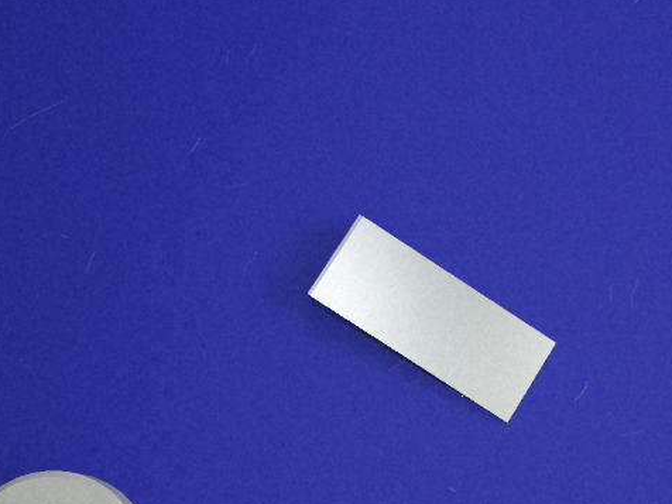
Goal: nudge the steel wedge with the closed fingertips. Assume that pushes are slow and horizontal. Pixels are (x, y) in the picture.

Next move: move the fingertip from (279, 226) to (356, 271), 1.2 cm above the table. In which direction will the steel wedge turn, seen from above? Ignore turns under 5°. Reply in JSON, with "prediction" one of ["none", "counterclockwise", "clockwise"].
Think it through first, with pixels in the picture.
In the picture, it goes mostly right.
The center of mass is at (408, 305).
The push's line passes through the center of mass.
Pushing right, through the center of mass, slides it with almost no turn.
Answer: {"prediction": "none"}
